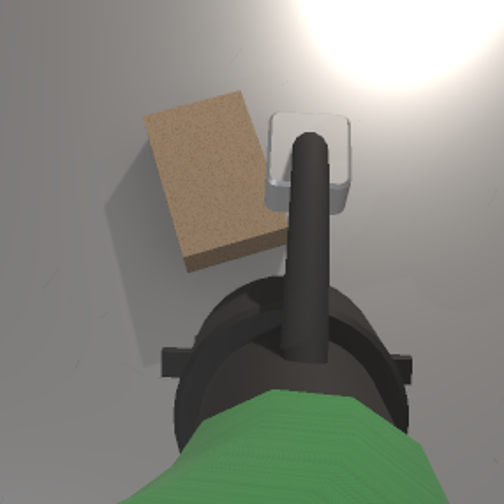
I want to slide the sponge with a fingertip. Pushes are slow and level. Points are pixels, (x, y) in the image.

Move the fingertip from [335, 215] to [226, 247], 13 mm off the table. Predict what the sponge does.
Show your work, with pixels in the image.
In the image, it goes mostly left.
The center of mass is at [214, 179].
The push's line passes below the center of mass.
Pushing left, below the center of mass, turns it clockwise.
Answer: It slides, and turns clockwise by about 35° (seen from above).
